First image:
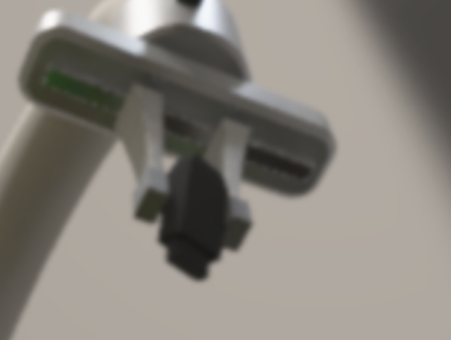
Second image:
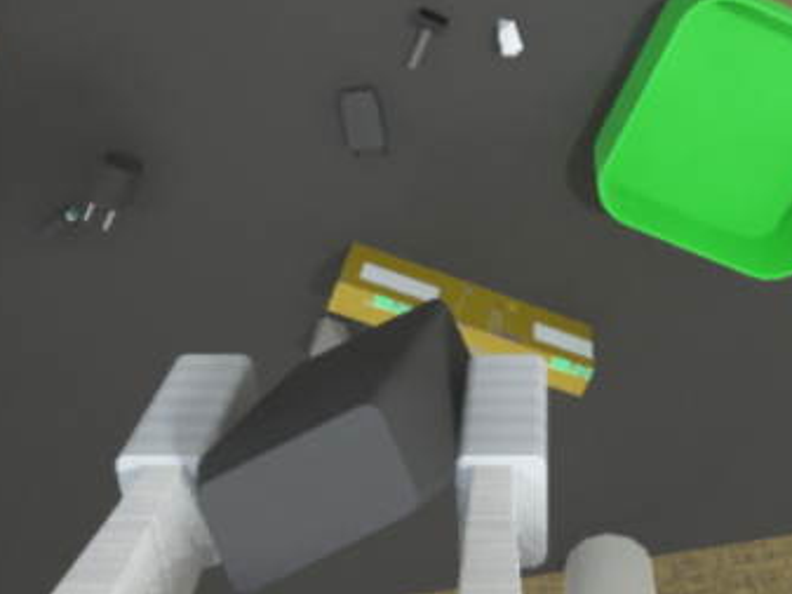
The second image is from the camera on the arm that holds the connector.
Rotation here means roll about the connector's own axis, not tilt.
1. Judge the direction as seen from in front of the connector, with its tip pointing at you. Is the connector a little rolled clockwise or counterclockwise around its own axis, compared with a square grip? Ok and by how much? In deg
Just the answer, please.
26 degrees clockwise
